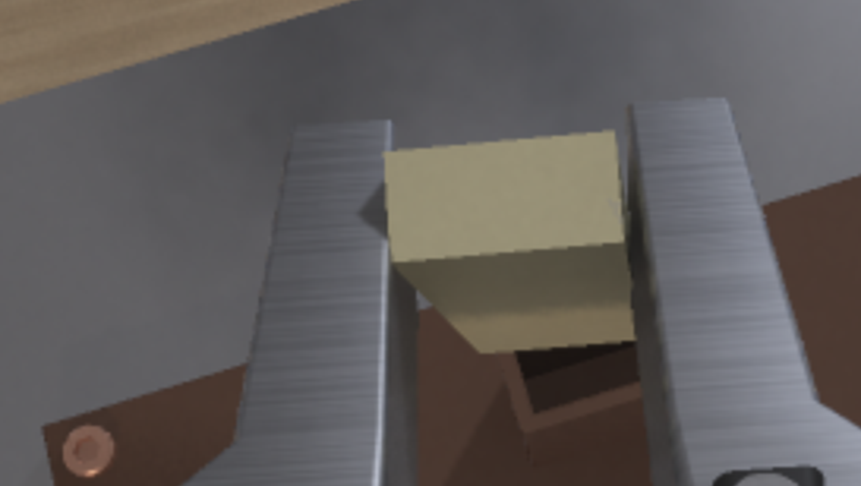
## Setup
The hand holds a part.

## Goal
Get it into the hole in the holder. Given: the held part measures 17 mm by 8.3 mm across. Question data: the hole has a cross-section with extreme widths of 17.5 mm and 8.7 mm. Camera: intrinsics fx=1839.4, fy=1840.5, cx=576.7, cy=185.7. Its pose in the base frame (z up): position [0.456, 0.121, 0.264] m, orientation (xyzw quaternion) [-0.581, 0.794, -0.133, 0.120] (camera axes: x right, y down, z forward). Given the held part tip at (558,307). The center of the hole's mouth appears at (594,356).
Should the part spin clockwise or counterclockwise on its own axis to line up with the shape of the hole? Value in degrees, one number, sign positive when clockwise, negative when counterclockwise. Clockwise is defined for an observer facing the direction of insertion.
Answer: -13.1

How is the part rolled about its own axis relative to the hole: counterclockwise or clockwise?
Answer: Clockwise
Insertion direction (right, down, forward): [0.04, 0.35, 0.94]
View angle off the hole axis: 15.3°

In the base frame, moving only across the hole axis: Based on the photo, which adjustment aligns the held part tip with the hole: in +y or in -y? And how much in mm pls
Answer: 3.4 mm -y

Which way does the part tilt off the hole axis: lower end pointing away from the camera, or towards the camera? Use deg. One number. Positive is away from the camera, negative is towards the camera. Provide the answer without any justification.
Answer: 8.7

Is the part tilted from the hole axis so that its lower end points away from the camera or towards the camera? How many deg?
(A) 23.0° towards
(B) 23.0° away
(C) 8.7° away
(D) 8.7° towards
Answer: C
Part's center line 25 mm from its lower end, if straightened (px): (546,228)

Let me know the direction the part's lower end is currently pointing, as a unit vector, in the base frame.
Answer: [0.14, -0.07, -0.99]
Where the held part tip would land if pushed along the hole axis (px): (568,368)
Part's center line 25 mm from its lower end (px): (539,270)
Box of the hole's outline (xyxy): [512, 300, 676, 413]

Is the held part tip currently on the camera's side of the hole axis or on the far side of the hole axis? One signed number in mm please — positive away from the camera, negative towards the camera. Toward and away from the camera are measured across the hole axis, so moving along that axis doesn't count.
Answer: -1.1

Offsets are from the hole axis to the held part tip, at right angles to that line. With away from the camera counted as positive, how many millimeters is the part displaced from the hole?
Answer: -1.1 mm

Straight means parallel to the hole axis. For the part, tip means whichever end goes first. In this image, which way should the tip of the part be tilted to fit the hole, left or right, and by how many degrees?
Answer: Left, 2.4 degrees

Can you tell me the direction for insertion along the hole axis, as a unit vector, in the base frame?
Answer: [0.00, 0.00, -1.00]
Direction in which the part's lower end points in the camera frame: [0.06, 0.20, 0.98]
